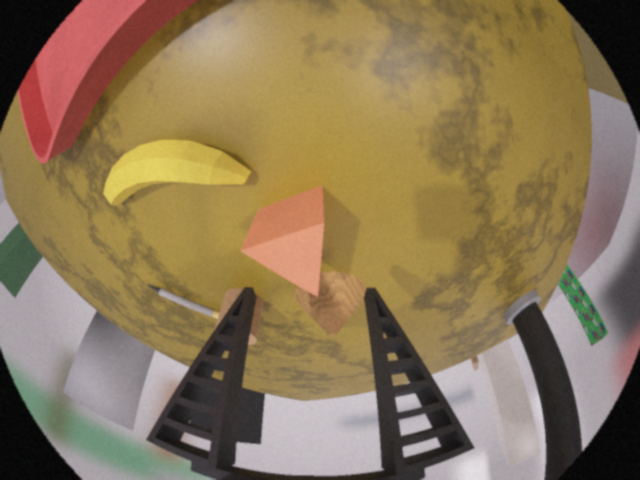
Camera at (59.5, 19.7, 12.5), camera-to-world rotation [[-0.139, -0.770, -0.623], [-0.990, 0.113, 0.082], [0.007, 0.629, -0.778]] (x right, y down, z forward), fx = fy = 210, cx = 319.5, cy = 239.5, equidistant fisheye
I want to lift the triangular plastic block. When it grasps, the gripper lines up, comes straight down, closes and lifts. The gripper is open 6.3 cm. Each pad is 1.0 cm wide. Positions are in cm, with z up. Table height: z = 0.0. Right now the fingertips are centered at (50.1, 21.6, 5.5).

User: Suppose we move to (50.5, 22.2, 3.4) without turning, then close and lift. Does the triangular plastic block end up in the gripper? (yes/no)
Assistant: yes

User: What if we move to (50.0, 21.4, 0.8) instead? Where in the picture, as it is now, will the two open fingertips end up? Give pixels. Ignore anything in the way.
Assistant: (271, 242) and (357, 241)

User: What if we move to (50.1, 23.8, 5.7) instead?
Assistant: (222, 296) and (327, 300)
